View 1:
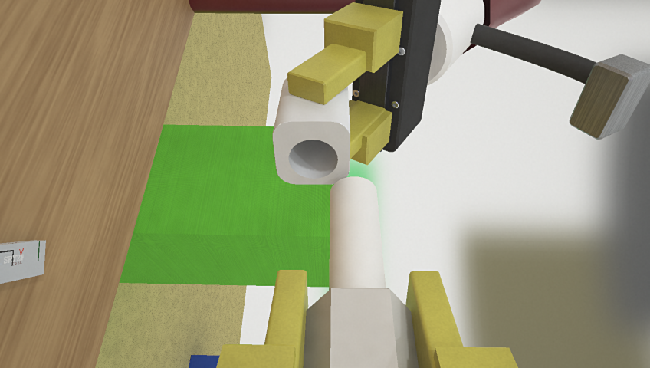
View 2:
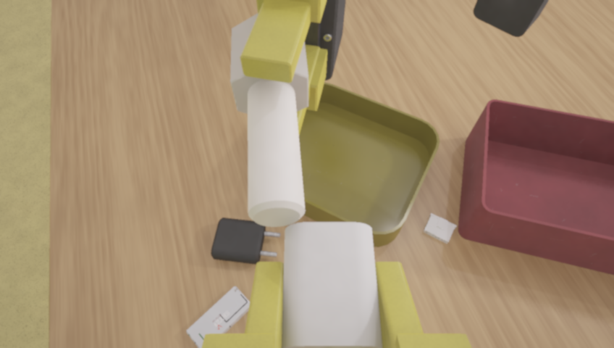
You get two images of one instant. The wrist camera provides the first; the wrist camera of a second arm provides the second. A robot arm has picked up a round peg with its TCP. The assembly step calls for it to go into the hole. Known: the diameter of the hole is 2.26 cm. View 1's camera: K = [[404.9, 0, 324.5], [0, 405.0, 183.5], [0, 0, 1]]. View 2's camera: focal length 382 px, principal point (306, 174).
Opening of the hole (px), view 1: (313, 159)
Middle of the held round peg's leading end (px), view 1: (353, 189)
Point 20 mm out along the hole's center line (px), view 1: (311, 189)
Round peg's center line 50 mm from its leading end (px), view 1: (357, 281)
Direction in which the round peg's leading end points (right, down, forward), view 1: [0.02, -0.72, 0.69]
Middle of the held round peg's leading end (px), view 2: (277, 217)
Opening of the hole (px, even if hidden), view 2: (320, 237)
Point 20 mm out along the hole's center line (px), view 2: (320, 195)
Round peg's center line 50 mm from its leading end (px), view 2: (272, 116)
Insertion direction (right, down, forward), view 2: [0.00, 0.87, -0.50]
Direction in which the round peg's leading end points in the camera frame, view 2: [0.08, 0.86, -0.50]
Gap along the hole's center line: 0.9 mm
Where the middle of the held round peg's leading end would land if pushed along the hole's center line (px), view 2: (276, 219)
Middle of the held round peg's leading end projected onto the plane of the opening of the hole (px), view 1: (353, 188)
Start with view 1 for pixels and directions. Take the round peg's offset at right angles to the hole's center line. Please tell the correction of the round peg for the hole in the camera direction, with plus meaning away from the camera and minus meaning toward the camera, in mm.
-17.7 mm
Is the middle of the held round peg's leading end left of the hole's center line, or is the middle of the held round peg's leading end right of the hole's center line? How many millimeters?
Right, 19.0 mm
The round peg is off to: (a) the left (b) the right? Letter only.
b
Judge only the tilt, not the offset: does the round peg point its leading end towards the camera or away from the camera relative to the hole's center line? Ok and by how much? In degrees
Towards, 5°
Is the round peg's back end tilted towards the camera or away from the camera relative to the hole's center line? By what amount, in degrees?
Away, 5°
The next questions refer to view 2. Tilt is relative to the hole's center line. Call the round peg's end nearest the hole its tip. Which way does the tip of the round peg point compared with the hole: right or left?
Right
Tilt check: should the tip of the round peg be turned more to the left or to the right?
left
